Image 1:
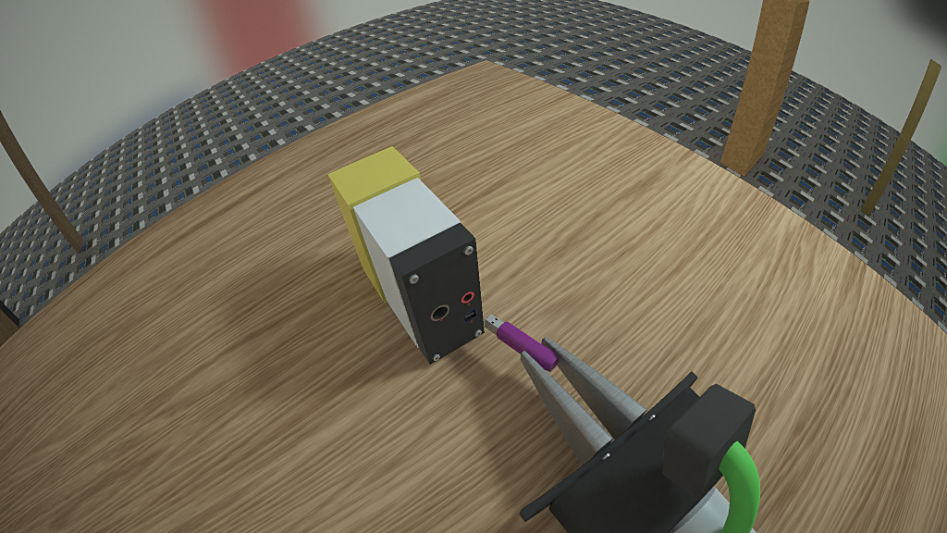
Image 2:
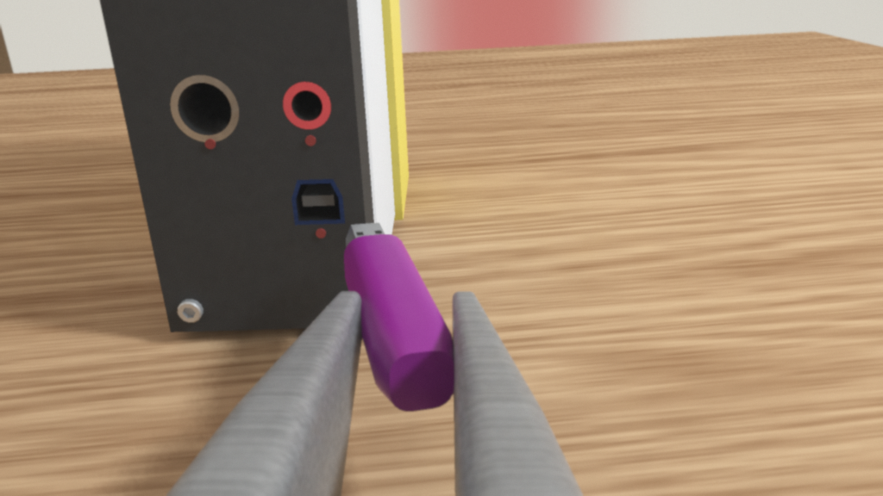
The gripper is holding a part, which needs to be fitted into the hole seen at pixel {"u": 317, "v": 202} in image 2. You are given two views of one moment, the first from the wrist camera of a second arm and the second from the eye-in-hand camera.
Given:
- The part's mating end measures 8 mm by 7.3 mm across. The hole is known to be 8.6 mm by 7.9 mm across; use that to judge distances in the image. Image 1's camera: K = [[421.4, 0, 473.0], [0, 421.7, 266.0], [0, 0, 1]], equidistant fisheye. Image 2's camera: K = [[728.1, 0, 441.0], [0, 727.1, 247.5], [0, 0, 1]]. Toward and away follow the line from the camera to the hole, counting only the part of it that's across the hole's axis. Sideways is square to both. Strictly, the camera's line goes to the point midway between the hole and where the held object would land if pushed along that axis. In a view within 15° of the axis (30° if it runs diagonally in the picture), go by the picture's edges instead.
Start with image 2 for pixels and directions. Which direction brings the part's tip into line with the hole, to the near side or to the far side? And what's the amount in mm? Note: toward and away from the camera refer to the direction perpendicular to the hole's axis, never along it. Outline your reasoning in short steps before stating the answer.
Image 2: tip at (365,240), hole at (317,202)
Image 1: tip at (488,319), hole at (470,315)
Let g be the gap along the axis, d the offset away from image 2's camera, and s the offset to the right in image 2
s ≈ 11.5 mm
In image 2 it looks 3.1 mm out along the axis: 0.38 g + 0.92 d - 0.09 s = 3.1
In image 1 it looks 9.5 mm out along the axis: 0.86 g + 0.39 d + 0.33 s = 9.5
Solving: g = 5.7 mm, d = 2.2 mm
Answer: Near side, 2.2 mm

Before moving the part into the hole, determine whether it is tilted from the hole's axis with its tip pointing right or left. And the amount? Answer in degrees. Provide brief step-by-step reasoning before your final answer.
Tip at (365,240)
50 mm back along its center line: (416,366)
If it were straight, that would be at (330,387)
The difference has a component of 73.8 px right
At about 7.36 px/mm, that's 73.8 / 7.36 = 10.0 mm
Its tail end leans asin(10.0 / 50) = 12° that way, so its tip points left
Answer: Left, 12 degrees

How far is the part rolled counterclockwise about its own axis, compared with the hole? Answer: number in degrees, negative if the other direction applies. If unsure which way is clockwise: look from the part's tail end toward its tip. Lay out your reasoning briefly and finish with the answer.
Across its tip, its midline runs from (345,242) to (385,238)
Matched to the hole, that would run from (345,243) to (385,238)
So it's rolled about 2° clockwise
Answer: -2

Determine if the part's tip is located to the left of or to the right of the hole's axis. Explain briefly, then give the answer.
Tip at (365,240), hole at (317,202)
Gap along the axis ≈ 5.7 mm
Pushed straight in, it lands at (368,229)
Its miss has a component of 57.0 px right
Scale that way ≈ 4.97 px/mm
Offset = 57.0 / 4.97 = 11.5 mm
Answer: Right

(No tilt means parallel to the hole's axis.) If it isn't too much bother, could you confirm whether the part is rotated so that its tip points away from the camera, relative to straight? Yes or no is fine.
Yes

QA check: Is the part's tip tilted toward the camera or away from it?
The tip is tilted 7° away from the camera.

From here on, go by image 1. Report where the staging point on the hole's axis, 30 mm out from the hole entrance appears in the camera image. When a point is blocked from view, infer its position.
(497,348)

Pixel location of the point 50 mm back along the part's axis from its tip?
(549,361)

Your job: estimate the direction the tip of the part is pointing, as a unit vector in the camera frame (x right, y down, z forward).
[-0.72, -0.45, 0.52]

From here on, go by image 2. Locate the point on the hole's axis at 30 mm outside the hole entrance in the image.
(289,266)

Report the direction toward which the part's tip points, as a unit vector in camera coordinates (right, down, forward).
[-0.23, -0.35, 0.91]

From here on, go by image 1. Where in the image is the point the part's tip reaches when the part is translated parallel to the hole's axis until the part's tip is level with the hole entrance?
(483,314)

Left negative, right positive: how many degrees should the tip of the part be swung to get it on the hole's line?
14°

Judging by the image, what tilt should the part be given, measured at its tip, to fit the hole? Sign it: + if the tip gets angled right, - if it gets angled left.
14°

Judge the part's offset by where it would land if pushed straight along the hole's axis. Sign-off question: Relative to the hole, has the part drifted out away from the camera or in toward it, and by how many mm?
Out away from the camera, 9.1 mm

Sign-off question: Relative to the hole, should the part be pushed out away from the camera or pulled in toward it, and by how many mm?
In toward the camera, 9.1 mm
